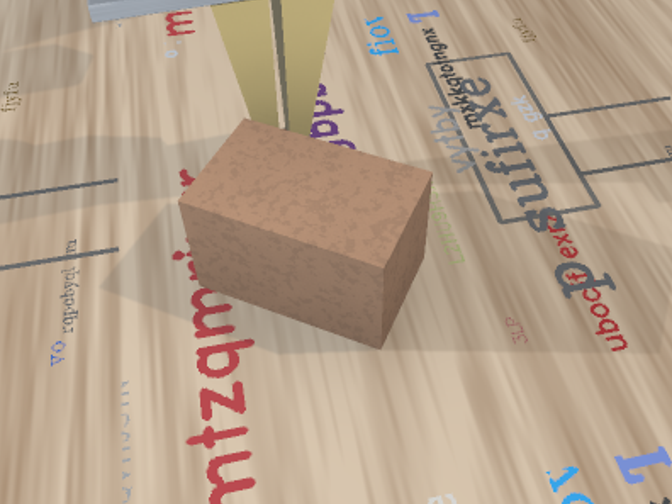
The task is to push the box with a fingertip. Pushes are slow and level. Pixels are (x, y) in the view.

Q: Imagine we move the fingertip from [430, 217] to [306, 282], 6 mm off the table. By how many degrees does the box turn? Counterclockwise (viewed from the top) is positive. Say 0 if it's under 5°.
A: -44
